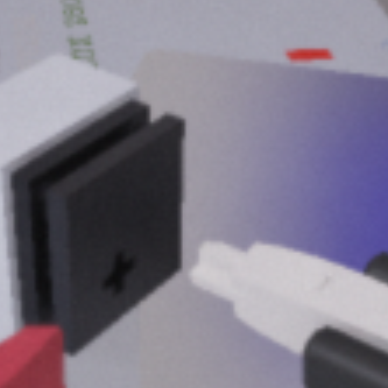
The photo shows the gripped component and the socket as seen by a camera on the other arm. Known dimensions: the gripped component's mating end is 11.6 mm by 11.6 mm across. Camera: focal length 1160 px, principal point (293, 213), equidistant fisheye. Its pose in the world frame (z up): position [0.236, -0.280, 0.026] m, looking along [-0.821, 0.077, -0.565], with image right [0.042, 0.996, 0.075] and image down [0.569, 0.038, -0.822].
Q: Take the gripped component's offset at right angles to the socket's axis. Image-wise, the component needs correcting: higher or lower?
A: Lower

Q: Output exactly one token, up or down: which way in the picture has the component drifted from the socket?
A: up

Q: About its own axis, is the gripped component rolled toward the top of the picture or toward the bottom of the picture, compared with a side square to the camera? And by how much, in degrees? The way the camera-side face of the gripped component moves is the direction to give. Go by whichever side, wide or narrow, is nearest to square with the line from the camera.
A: Unclear from this view: probably between 44° up and 11° up. I'd look again from closer, or from another side.

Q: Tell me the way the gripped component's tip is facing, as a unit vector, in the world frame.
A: [-0.55, -0.83, -0.02]

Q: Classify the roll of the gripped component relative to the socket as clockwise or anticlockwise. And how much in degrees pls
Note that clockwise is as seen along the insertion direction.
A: Unclear from this view: somewhere between 2° clockwise and 31° anticlockwise. A closer look or another angle would help.

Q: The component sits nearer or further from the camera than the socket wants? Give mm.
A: Nearer, 7.4 mm.

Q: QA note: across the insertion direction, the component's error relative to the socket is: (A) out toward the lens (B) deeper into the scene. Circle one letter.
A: A

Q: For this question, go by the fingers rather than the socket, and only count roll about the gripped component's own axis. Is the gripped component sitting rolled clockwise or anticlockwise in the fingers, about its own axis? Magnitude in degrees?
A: Hard to tell from this view: somewhere between 23° clockwise and 10° anticlockwise. A closer look or another angle would help.

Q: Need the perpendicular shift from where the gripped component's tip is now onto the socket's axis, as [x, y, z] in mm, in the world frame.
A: [2.0, -1.4, -13.3]

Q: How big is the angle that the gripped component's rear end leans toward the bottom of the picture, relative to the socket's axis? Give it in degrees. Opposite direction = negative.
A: -1
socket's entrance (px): (118, 273)
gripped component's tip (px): (204, 262)
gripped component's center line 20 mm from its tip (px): (277, 293)
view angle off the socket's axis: 60°
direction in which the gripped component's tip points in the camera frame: [-0.85, -0.33, 0.40]
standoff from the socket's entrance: 23.9 mm
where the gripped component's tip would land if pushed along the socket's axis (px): (124, 225)
